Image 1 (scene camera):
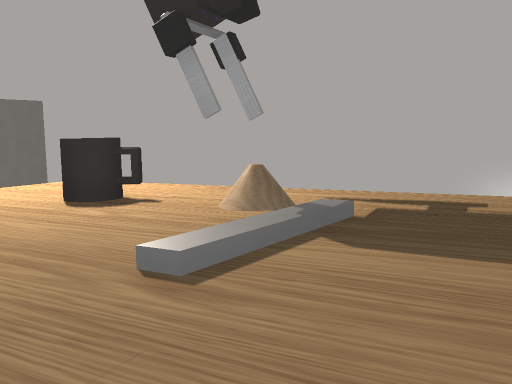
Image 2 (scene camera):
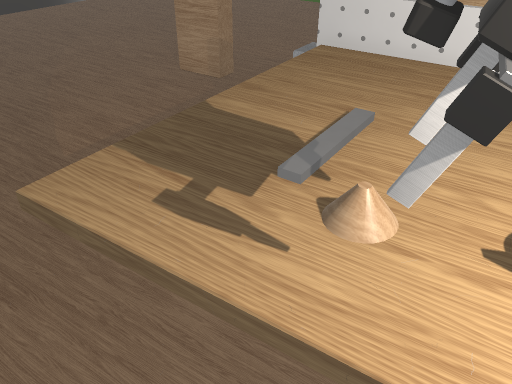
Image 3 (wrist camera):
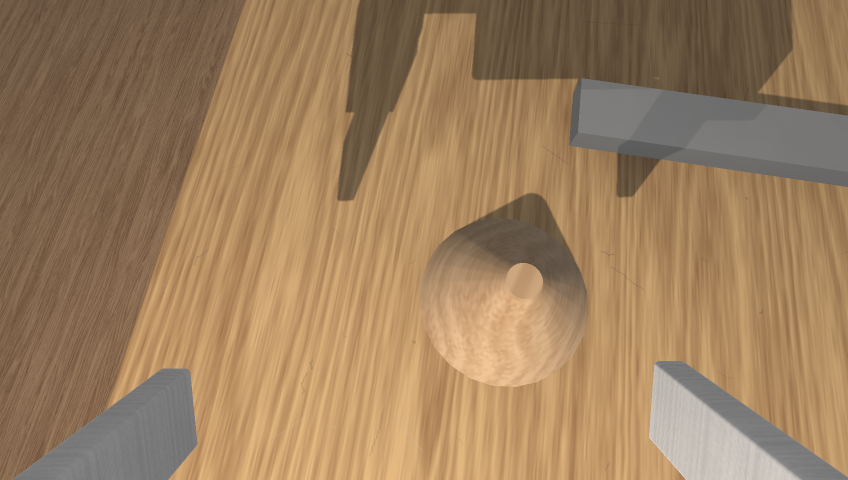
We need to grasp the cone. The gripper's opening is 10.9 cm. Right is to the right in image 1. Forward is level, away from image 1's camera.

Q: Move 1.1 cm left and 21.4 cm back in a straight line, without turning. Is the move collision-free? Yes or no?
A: Yes
